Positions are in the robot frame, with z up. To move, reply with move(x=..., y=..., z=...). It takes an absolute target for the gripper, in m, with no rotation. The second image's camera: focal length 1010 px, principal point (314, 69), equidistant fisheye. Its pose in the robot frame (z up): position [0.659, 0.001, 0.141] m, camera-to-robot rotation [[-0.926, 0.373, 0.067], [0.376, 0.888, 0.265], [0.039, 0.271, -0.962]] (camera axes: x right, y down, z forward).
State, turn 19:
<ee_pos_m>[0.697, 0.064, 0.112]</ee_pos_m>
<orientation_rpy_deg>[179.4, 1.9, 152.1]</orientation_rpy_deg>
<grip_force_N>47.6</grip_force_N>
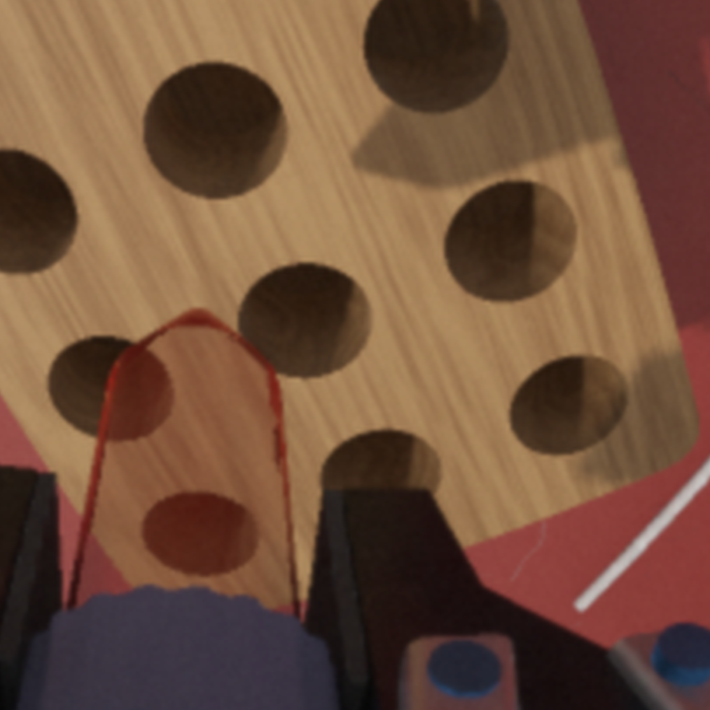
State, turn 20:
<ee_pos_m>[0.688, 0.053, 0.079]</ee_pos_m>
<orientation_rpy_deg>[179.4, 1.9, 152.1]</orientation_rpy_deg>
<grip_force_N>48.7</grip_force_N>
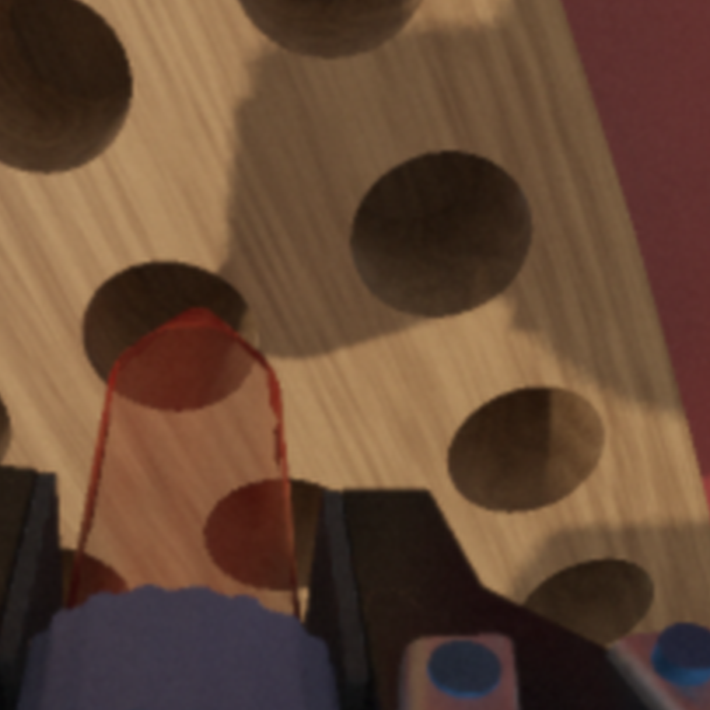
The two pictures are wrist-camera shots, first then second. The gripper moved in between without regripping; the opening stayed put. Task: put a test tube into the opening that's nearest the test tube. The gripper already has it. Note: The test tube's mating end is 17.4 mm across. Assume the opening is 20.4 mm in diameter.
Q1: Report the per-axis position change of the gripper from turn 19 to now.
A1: [-0.009, -0.011, -0.033]
